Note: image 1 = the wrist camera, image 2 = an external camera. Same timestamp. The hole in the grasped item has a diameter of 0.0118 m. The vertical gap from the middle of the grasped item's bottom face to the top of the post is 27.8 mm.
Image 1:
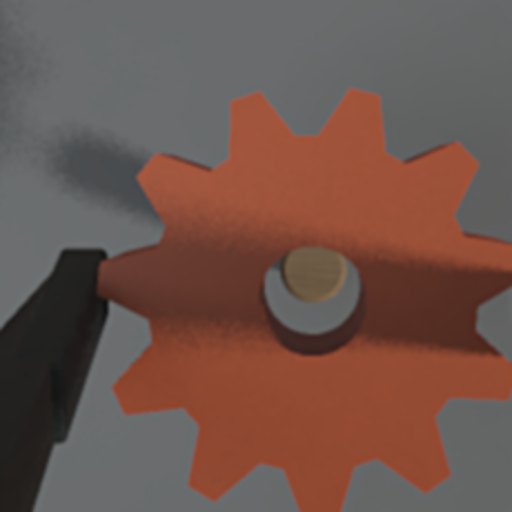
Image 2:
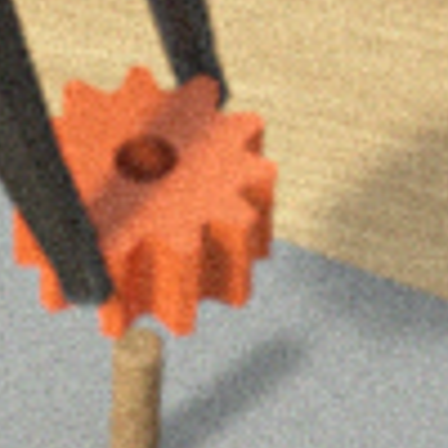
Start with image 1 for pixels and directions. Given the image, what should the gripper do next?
It's lined up and straight, so guide it straight on.
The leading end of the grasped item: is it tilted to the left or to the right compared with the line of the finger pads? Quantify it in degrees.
Left, 0.2 degrees
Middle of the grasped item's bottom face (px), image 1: [312, 285]
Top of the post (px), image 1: [313, 269]
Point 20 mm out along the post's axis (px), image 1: [313, 280]
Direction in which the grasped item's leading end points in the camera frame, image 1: [0.00, 0.12, 0.99]
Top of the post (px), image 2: [138, 343]
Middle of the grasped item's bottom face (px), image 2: [142, 241]
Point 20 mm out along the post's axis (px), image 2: [140, 270]
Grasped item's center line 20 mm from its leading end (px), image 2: [145, 164]
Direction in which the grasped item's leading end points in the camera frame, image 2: [-0.03, 0.78, 0.63]
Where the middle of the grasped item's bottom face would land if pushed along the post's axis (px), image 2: [138, 342]
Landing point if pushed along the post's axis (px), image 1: [312, 269]
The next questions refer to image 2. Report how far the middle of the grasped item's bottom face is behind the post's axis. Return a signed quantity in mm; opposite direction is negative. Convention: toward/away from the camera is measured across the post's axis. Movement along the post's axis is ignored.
+0.2
